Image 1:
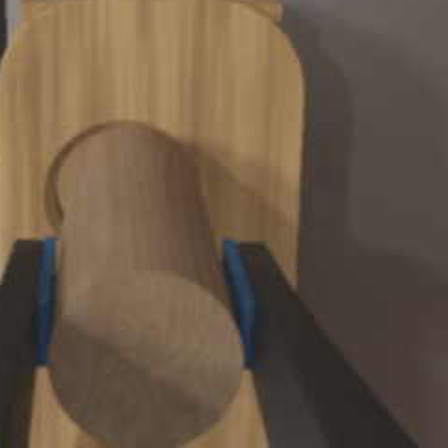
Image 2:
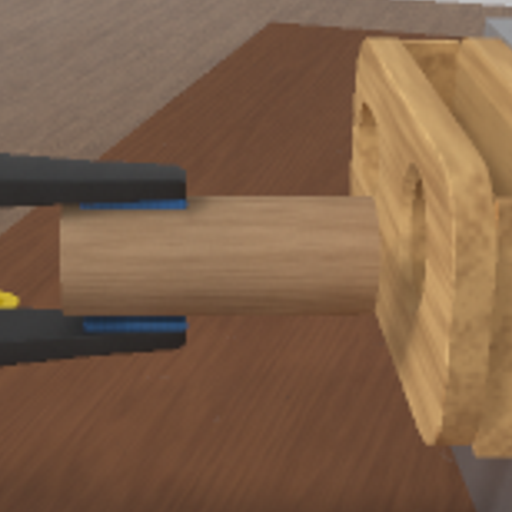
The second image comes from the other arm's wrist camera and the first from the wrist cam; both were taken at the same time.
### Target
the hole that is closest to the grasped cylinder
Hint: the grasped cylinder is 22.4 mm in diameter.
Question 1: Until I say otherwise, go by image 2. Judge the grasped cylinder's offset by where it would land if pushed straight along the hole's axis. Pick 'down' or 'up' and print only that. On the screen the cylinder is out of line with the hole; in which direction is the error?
down
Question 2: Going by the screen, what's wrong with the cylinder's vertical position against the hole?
It's low
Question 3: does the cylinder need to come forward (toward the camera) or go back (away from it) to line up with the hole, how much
back, 4 mm
